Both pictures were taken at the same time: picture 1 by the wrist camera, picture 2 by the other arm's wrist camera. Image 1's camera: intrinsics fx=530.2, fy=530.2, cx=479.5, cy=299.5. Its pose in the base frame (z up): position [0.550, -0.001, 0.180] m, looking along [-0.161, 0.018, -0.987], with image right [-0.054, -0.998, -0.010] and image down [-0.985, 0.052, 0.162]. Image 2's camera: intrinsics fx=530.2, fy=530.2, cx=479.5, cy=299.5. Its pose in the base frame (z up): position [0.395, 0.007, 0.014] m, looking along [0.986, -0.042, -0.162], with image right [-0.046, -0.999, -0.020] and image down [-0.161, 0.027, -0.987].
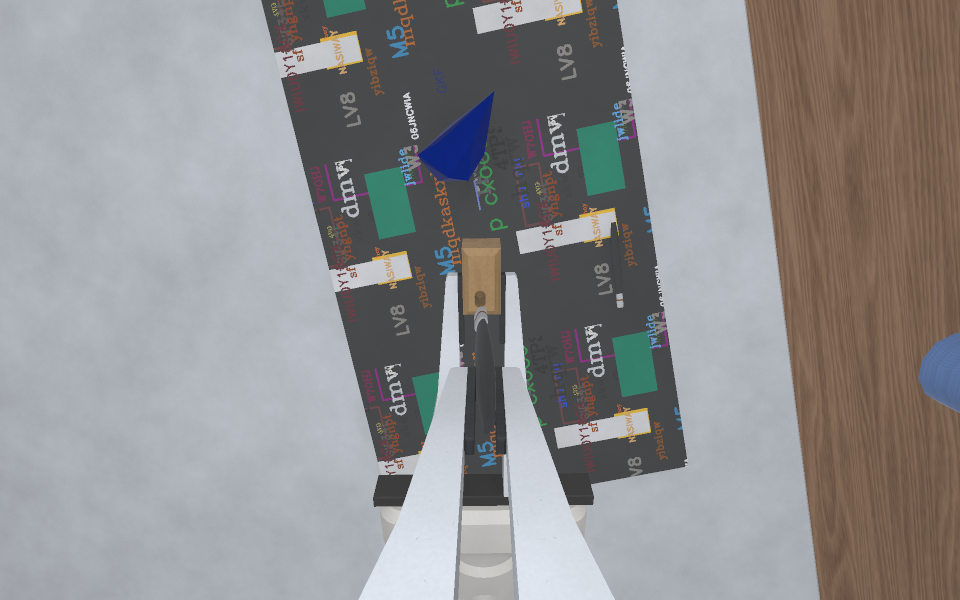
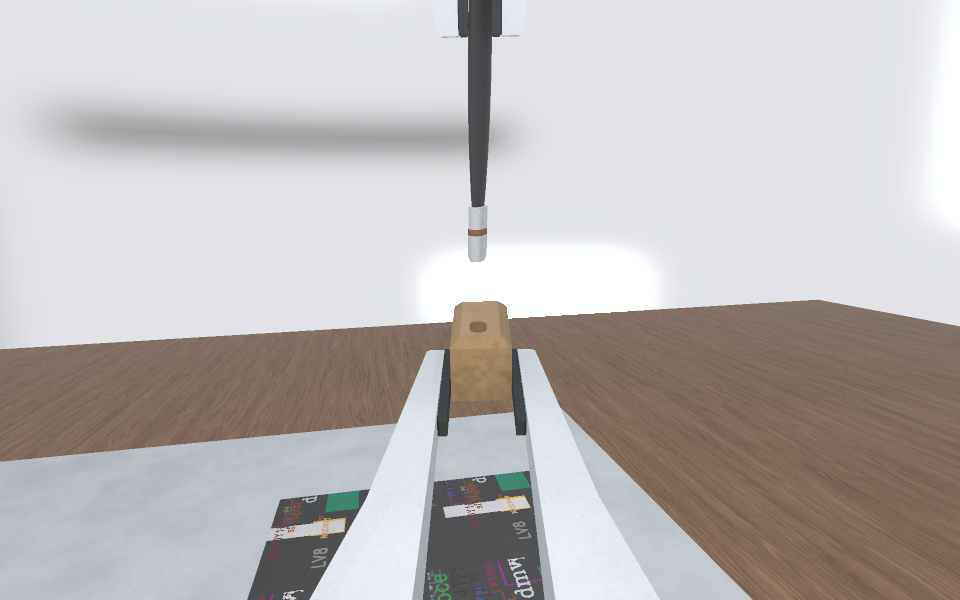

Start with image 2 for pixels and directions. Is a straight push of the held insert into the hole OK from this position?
No. Tilt the held insert's tail end 4.3° towards the camera, pivoting on its tip. Roll it 24.8° counterclockwise, as seen from its tail end. Move the held insert 1.3 mm towards the camera. Then push it straight in.
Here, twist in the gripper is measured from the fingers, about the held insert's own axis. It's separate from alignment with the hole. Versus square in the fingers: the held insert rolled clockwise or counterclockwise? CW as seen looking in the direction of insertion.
clockwise
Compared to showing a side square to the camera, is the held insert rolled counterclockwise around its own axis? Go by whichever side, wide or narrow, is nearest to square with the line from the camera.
no
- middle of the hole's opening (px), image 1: (480, 299)
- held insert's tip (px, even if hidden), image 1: (480, 312)
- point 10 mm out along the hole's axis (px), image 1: (480, 309)
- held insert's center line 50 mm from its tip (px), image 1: (485, 375)
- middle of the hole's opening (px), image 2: (478, 326)
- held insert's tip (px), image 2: (477, 260)
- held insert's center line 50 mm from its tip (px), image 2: (480, 18)
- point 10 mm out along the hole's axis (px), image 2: (477, 287)
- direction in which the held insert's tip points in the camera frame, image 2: [-0.01, 0.96, 0.29]
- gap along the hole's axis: 16.0 mm
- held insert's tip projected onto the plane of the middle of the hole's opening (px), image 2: (478, 324)
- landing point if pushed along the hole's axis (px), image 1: (480, 296)
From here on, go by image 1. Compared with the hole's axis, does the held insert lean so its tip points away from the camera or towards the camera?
away
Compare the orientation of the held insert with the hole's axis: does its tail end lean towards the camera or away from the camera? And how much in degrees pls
towards, 4.3°
